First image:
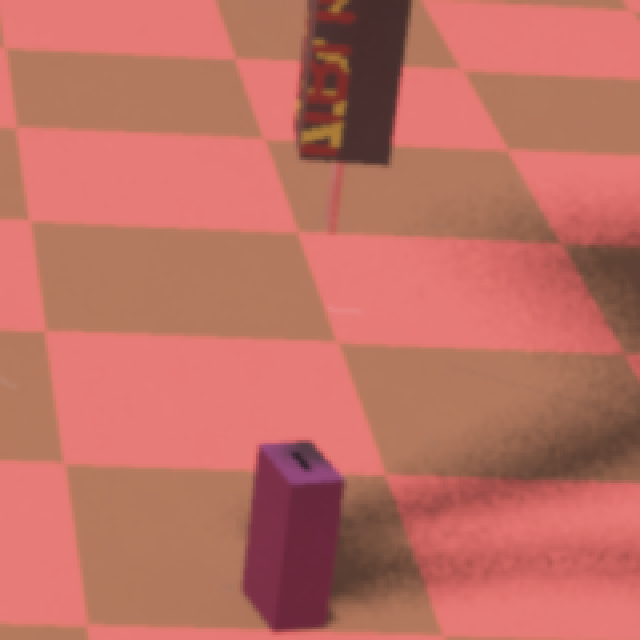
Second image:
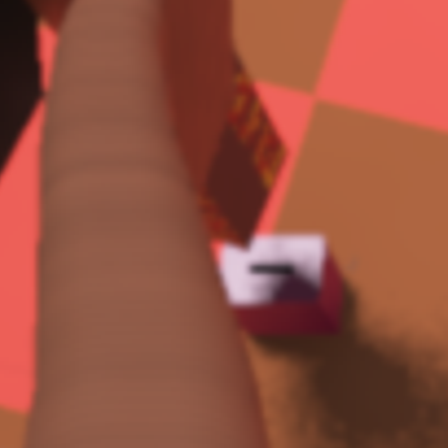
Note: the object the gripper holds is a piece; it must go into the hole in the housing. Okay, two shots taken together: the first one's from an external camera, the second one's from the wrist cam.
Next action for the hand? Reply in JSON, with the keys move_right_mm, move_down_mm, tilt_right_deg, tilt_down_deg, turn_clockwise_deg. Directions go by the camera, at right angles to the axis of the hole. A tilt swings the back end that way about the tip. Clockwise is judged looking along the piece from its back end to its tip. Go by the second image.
{"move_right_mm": 0.0, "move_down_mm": 0.0, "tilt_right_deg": 0, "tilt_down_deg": 0, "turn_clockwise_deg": -18}
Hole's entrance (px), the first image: (301, 461)
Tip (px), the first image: (330, 226)
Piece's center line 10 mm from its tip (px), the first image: (344, 118)
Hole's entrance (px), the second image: (271, 269)
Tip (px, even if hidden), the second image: (229, 206)
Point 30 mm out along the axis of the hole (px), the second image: (214, 185)
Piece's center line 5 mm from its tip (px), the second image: (218, 191)
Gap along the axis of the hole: 0.0230 m
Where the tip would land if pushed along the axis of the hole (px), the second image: (271, 269)
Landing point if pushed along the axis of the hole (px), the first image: (301, 461)
